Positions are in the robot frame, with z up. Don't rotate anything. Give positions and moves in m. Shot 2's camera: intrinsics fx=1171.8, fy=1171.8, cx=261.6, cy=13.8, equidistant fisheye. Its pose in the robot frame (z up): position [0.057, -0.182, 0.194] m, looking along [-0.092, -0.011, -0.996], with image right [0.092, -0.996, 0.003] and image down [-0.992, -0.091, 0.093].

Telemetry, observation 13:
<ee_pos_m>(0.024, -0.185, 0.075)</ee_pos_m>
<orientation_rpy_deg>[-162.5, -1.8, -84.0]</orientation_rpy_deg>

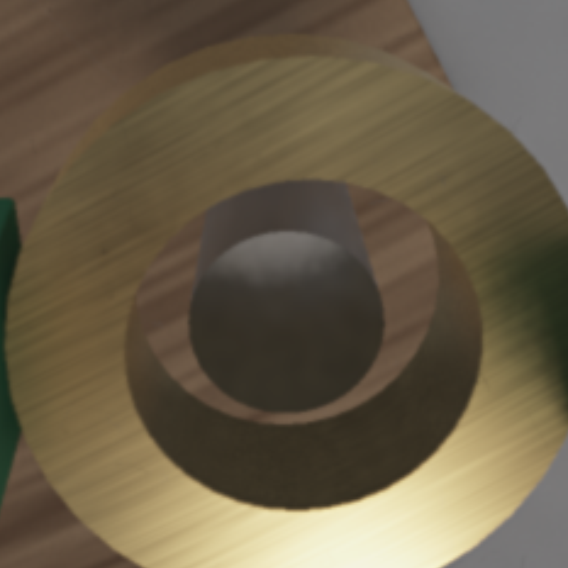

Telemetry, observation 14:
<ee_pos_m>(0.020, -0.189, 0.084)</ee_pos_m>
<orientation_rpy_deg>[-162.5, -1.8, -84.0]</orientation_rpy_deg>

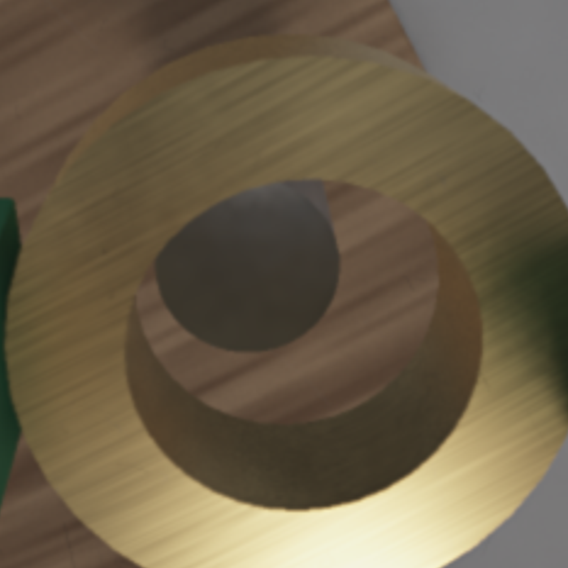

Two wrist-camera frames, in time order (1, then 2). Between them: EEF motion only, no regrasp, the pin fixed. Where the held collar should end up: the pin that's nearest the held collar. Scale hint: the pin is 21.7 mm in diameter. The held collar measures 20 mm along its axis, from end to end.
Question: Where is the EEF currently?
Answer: (0.020, -0.189, 0.084)

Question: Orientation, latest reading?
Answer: [-162.5, -1.8, -84.0]

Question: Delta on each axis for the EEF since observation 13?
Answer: (-0.004, -0.004, 0.009)
